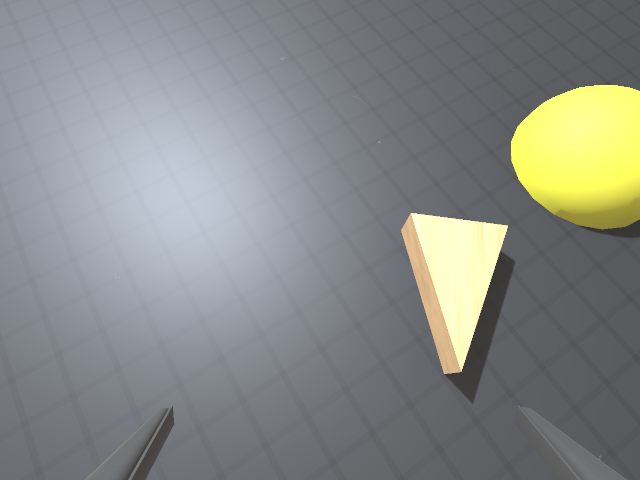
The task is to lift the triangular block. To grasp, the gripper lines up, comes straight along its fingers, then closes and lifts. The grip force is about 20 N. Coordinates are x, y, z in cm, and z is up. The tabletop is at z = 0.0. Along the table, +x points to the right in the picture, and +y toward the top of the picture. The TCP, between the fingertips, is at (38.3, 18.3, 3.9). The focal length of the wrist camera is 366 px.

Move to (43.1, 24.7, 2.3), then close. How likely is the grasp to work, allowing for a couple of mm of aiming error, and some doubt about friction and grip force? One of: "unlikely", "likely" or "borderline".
unlikely
